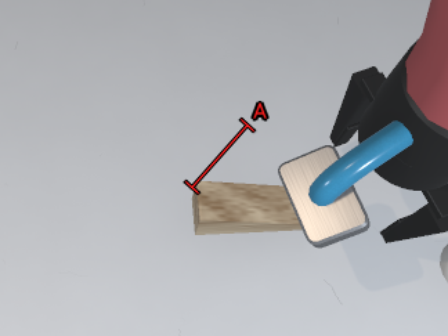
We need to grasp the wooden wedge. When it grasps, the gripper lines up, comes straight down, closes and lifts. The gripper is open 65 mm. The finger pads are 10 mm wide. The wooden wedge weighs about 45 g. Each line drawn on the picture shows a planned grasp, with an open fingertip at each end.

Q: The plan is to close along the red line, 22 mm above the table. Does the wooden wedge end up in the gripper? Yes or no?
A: No
